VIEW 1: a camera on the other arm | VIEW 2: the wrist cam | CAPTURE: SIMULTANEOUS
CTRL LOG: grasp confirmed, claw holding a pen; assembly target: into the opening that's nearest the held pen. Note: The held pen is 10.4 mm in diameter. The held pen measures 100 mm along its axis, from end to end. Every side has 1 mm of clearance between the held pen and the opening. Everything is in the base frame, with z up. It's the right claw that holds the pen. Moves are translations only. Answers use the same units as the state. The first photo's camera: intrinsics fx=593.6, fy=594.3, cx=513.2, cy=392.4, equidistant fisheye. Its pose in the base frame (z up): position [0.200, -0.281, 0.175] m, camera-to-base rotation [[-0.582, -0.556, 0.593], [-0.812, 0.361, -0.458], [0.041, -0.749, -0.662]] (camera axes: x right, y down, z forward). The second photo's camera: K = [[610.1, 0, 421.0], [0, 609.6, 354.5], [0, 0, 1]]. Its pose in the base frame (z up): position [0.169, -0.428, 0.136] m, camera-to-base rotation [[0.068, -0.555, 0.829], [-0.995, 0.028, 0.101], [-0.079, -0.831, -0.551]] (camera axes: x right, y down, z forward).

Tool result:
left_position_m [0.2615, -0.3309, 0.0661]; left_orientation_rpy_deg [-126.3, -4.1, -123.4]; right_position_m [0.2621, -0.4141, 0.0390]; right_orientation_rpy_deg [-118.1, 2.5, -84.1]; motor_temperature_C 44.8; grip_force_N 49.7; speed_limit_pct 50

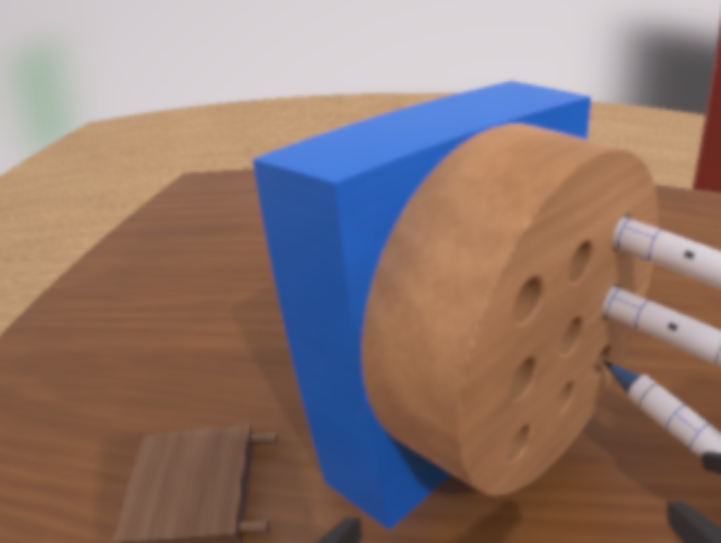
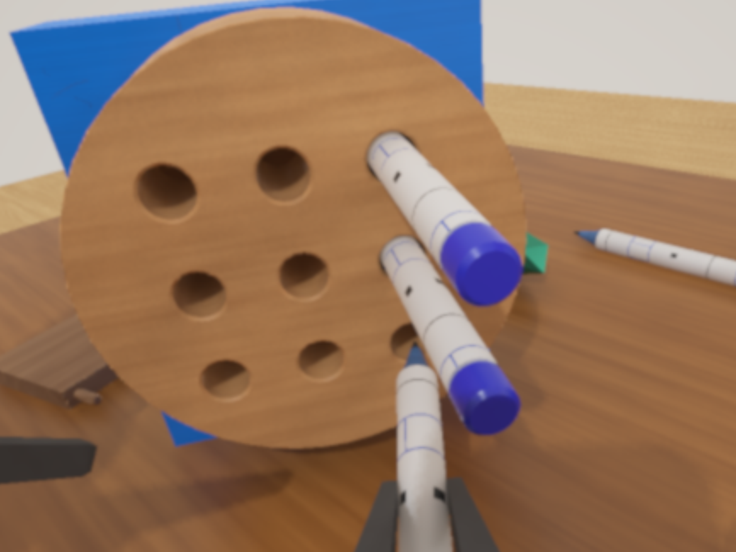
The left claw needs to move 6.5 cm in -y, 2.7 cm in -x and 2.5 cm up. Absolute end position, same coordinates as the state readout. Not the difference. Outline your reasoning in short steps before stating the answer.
Now at [0.2615, -0.3309, 0.0661]
Move by [-0.0270, -0.0650, 0.0250]
x: 0.2615 - 0.0270 = 0.2345
y: -0.3309 - 0.0650 = -0.3959
z: 0.0661 + 0.0250 = 0.0911
So: [0.2345, -0.3959, 0.0911]
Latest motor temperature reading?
44.8 C
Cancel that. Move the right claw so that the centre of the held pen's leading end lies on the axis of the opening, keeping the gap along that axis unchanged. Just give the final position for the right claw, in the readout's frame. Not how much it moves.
[0.2618, -0.4133, 0.0389]
